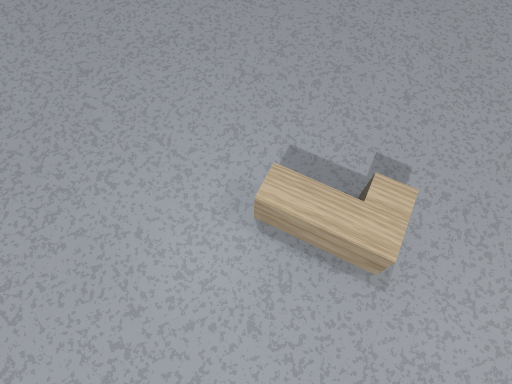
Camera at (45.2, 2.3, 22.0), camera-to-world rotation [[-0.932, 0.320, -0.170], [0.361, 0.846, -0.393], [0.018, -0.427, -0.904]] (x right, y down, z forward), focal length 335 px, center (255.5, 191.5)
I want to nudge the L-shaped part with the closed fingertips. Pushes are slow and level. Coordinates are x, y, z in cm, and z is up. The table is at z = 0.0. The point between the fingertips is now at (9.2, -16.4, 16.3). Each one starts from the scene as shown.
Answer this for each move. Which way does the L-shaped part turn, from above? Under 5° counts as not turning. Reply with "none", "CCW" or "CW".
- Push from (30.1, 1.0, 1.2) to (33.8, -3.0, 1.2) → CCW
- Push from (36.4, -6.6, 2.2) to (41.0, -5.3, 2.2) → CCW
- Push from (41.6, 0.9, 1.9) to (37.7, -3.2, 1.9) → CW
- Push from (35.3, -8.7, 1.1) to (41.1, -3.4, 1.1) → CCW
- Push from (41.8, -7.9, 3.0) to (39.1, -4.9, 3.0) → none
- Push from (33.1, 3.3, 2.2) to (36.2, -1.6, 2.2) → none
